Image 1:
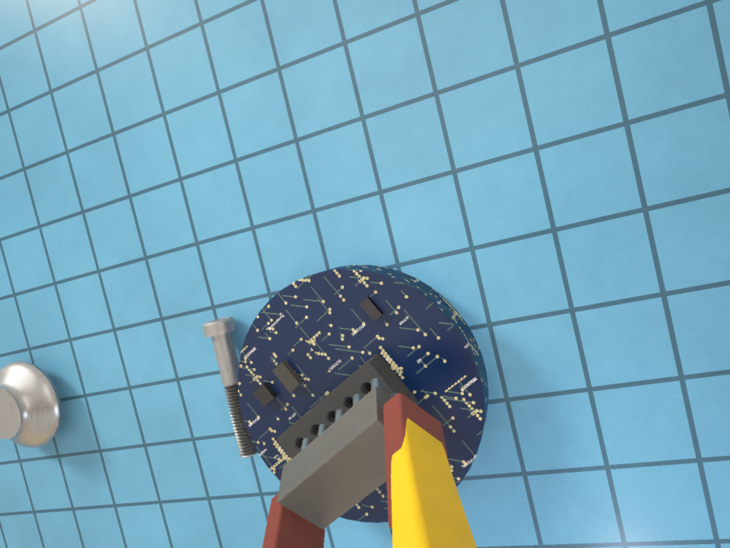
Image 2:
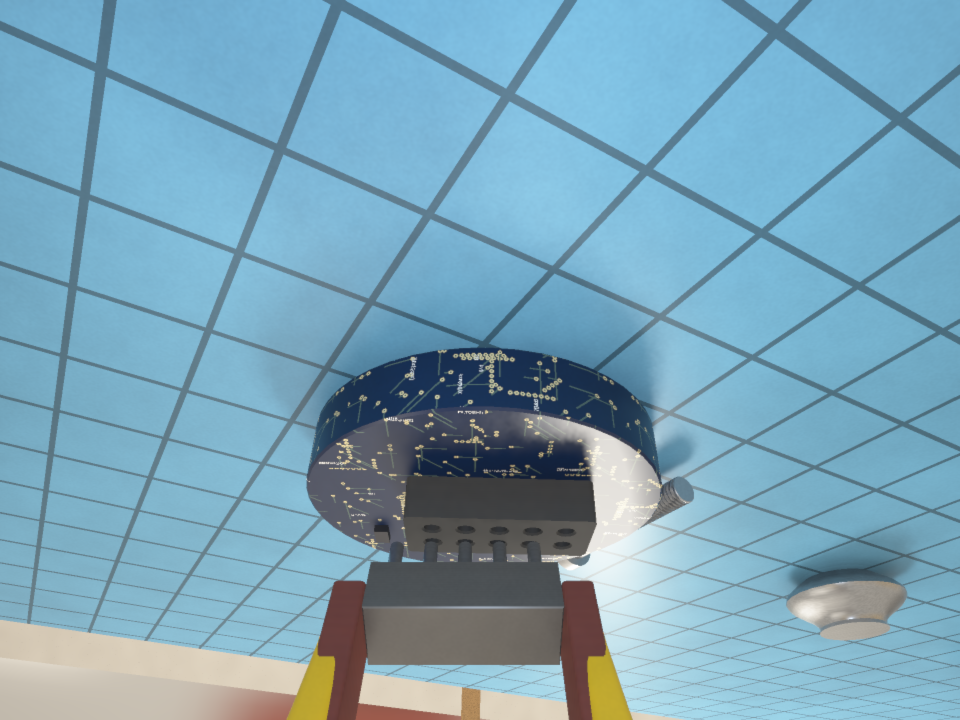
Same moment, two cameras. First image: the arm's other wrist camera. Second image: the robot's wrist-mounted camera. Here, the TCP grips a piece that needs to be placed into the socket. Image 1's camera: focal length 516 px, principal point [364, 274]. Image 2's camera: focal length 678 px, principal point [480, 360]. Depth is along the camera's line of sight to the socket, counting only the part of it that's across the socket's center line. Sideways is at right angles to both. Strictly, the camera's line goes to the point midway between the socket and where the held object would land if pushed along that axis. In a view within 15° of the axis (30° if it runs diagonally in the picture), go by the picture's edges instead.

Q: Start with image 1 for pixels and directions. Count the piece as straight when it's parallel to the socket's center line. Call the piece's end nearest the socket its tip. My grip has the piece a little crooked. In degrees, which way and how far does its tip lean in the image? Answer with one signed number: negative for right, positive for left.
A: 26°

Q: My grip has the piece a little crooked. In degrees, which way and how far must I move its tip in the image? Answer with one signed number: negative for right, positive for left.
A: -26°

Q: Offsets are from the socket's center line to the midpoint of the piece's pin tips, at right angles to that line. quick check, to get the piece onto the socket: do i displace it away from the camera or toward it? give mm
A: away from the camera, 7.7 mm

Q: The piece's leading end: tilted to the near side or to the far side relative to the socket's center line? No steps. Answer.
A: Near side

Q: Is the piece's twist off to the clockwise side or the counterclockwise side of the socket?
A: counterclockwise

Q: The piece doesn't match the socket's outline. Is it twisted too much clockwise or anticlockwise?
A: anticlockwise

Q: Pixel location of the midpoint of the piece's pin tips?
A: [350, 419]

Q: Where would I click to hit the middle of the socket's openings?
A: [340, 427]

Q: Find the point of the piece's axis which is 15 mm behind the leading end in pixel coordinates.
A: [349, 456]

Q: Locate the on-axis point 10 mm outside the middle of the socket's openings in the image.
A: [328, 440]

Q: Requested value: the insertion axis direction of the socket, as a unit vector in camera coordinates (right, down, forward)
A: [0.31, -0.12, 0.94]

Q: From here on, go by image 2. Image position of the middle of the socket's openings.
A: [498, 537]

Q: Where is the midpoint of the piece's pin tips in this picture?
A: [465, 559]

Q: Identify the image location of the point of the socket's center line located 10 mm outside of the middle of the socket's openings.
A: [498, 578]

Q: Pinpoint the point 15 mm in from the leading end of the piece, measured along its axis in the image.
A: [464, 608]

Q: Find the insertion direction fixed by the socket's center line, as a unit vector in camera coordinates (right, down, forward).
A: [0.02, -0.80, 0.61]

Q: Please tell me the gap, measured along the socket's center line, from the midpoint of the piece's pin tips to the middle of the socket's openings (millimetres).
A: 5.7

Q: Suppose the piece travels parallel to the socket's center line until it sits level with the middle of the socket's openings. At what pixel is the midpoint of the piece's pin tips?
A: [466, 537]

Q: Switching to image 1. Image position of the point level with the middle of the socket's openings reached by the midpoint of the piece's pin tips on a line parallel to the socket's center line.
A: [356, 413]

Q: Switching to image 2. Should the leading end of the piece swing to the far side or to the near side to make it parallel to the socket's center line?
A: Near side

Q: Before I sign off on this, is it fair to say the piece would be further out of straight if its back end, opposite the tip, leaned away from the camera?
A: No
